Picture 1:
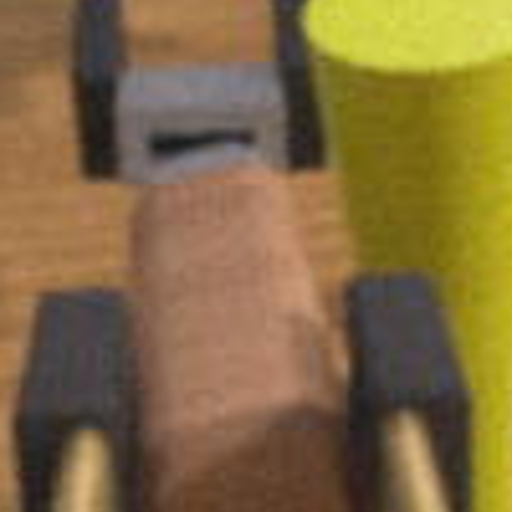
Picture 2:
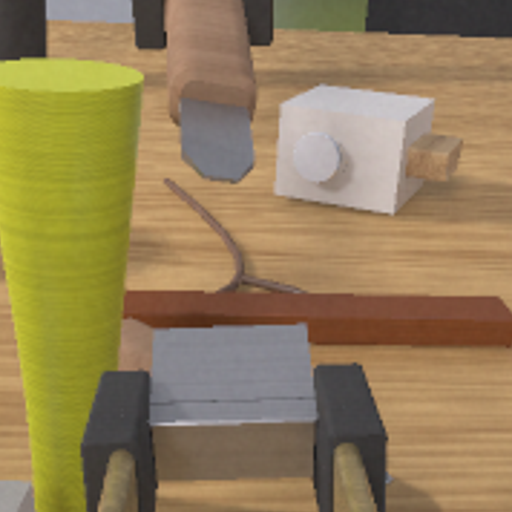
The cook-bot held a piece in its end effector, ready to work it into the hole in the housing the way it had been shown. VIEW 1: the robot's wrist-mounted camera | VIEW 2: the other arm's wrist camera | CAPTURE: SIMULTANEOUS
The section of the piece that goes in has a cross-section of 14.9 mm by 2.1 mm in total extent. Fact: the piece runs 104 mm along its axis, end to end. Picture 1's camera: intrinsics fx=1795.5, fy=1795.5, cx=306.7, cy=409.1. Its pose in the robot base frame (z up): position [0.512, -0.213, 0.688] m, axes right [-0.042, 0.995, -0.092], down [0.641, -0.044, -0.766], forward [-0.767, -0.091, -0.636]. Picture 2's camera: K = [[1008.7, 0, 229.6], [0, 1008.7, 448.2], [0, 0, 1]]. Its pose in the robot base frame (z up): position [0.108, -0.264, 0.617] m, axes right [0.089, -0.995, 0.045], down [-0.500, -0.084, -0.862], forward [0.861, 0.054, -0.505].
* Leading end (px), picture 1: (204, 153)
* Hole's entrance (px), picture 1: (202, 145)
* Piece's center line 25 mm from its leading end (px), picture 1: (212, 210)
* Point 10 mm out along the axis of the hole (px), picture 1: (202, 164)
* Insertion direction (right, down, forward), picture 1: [-0.05, -0.43, 0.90]
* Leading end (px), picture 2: (220, 179)
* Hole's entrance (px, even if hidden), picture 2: (231, 355)
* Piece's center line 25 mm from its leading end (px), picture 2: (214, 118)
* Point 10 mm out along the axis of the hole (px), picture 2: (229, 320)
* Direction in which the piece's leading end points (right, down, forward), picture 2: [0.06, 0.71, -0.70]
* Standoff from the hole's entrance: 40.7 mm
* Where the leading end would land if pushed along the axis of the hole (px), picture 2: (223, 303)
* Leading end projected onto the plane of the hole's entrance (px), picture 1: (204, 75)
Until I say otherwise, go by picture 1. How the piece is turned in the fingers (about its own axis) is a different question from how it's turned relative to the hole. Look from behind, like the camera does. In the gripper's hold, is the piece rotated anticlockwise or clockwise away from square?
It's rotated anticlockwise by 13 degrees.
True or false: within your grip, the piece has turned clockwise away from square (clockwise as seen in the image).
False
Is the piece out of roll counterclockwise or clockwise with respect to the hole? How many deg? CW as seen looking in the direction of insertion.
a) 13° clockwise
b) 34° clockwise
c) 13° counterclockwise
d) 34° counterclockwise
c
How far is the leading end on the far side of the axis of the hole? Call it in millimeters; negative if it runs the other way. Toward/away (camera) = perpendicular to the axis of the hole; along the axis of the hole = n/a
-11.3
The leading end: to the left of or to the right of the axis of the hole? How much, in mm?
0.4 mm right
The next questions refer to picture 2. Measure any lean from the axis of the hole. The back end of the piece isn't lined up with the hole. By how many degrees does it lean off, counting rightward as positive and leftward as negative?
-2°
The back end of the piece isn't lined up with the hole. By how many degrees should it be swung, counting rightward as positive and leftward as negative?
+2°
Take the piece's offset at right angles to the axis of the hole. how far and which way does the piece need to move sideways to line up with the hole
1.0 mm right
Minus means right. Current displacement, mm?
1.0 mm
